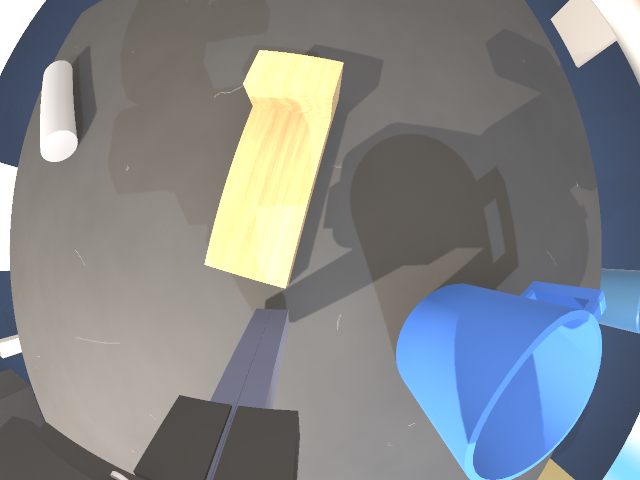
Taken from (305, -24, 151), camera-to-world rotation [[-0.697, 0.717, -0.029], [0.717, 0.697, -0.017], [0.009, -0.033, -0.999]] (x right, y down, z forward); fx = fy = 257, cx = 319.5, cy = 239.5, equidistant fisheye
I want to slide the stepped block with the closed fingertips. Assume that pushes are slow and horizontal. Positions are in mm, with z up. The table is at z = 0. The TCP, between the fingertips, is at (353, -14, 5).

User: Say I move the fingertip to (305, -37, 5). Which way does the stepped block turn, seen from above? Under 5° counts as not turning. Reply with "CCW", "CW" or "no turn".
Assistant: CCW

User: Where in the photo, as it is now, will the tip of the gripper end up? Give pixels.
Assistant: (301, 233)

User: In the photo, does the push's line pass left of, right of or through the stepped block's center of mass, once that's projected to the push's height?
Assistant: Right of it
